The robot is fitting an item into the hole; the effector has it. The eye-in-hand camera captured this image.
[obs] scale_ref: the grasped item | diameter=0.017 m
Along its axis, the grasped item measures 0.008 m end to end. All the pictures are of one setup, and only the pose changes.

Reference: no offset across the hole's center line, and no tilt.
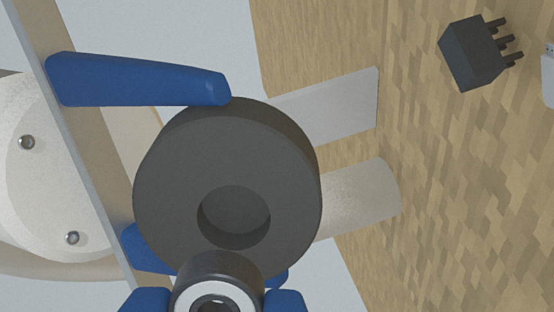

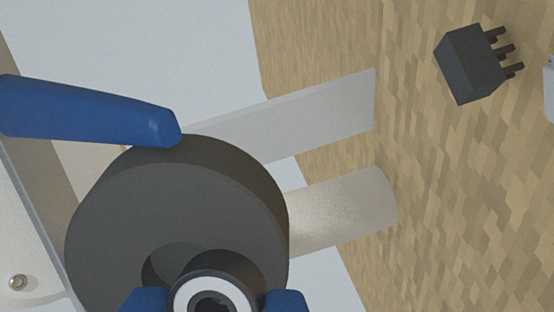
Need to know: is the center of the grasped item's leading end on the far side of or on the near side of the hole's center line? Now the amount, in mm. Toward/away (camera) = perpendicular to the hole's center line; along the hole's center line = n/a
3 mm to the near side
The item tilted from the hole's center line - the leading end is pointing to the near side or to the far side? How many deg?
2° to the far side
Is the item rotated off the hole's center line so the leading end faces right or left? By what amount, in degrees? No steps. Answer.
9° right

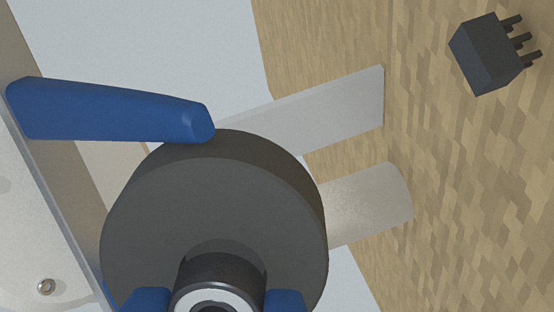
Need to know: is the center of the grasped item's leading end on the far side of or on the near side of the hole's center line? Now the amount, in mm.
0 mm
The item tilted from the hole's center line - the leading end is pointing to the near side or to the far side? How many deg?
9° to the near side
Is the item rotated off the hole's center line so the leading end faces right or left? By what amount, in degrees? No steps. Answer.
1° right

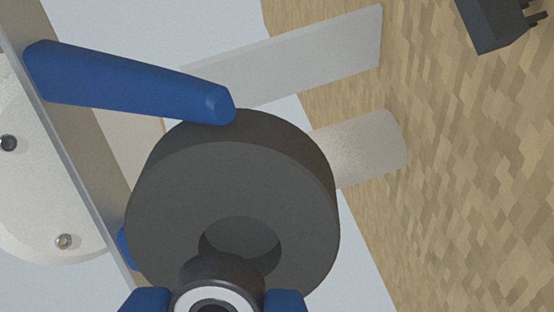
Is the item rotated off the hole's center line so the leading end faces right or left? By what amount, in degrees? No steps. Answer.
3° right

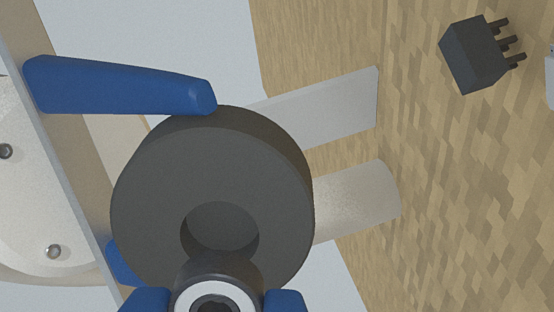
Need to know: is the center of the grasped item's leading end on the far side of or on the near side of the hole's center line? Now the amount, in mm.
1 mm to the far side
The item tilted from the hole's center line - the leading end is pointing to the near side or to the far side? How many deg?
0°
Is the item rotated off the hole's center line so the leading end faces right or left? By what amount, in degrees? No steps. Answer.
0°

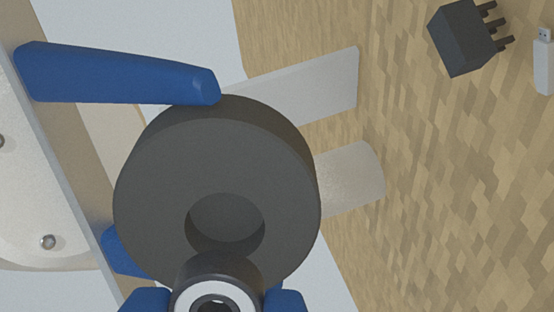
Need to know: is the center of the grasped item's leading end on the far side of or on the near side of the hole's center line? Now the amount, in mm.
3 mm to the far side
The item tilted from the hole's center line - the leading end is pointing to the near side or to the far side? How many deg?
2° to the far side
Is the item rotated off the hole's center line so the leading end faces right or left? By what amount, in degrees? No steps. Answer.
2° right

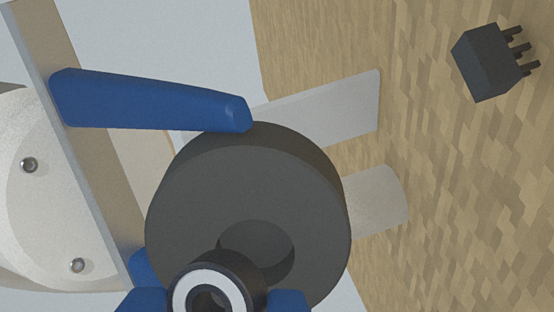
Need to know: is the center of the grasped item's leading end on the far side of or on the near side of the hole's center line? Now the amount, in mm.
1 mm to the near side
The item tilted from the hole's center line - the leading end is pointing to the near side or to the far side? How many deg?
11° to the far side
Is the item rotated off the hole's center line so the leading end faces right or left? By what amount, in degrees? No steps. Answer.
19° right

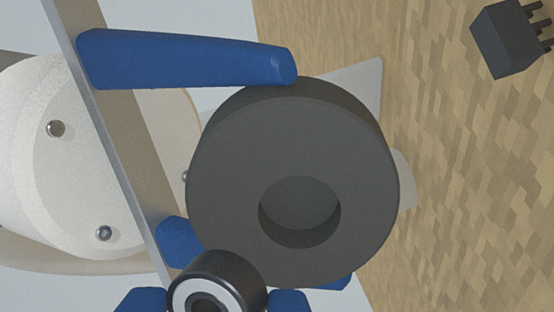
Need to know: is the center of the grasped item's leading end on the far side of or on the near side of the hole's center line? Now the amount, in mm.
9 mm to the far side
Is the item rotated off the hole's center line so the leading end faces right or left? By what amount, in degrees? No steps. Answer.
20° right
